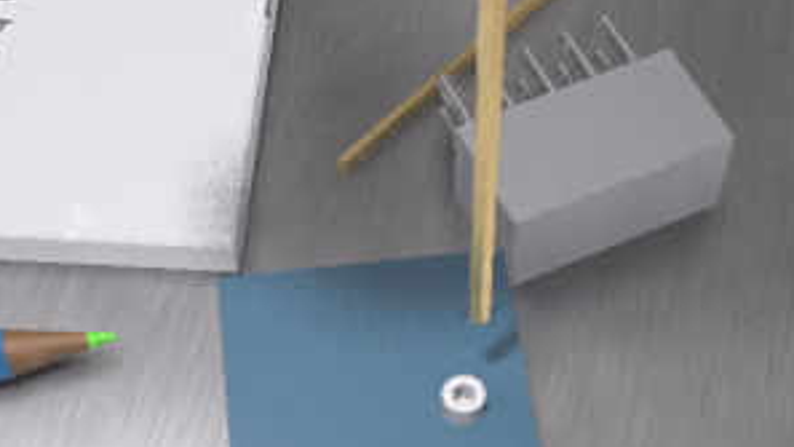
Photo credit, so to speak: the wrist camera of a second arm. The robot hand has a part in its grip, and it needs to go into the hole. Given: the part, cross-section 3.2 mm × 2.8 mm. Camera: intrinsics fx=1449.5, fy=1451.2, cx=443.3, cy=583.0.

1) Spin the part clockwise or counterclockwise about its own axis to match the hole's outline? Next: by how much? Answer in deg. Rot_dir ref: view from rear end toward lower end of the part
Hard to tell from this view: probably between 29 degrees clockwise and 5 degrees counterclockwise. I'd look again from closer, or from another side.
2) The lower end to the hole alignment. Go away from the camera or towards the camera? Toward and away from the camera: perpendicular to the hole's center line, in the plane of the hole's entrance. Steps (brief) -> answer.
Lower end at [478, 316], hole at [463, 393]
Gap along the axis ≈ 10.0 mm
Pushed straight in, it lands at [477, 354]
Its miss has a component of 39.5 px away from the camera
Scale that way ≈ 5.57 px/mm
Offset = 39.5 / 5.57 = 7.1 mm
Answer: Towards
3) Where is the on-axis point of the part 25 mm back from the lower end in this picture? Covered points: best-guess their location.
[483, 205]
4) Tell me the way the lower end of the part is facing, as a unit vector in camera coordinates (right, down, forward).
[0.00, 0.42, 0.91]
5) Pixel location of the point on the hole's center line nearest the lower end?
[464, 356]
